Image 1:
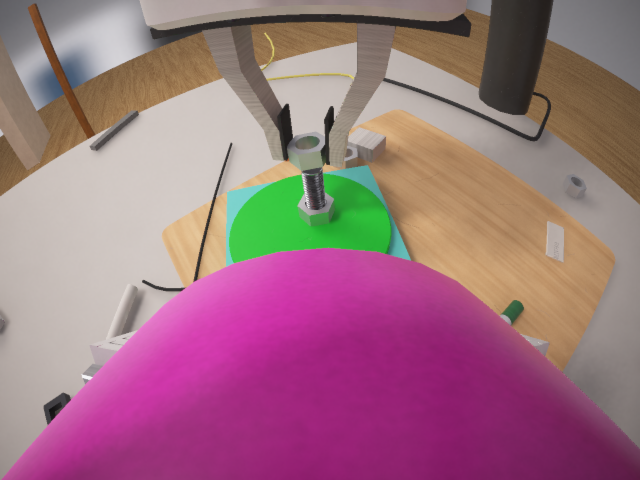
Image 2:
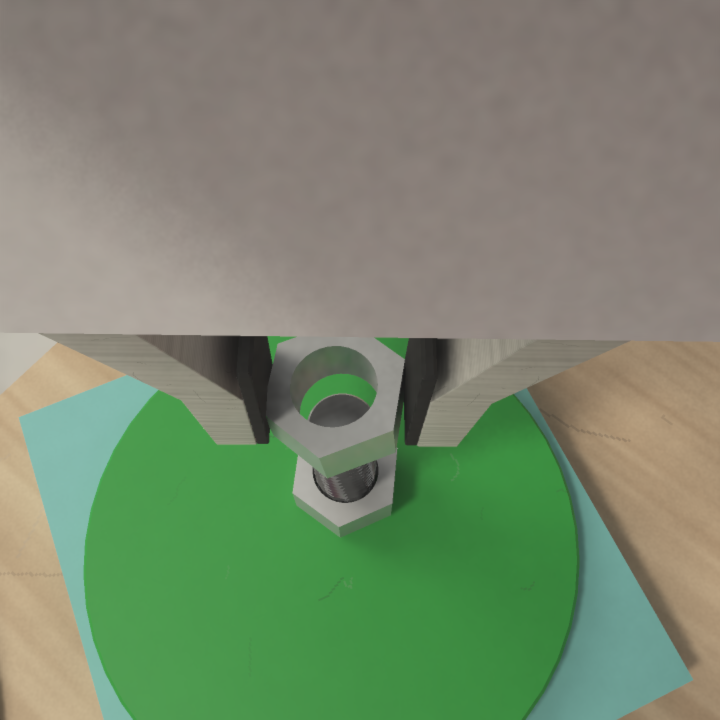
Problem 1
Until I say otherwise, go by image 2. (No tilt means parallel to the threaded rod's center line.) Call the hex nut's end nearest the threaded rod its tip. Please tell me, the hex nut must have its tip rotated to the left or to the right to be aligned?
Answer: To the left.
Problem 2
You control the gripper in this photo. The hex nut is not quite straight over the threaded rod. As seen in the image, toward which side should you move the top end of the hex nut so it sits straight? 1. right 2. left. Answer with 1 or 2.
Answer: 1
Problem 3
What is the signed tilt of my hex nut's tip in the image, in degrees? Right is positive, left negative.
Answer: 4°
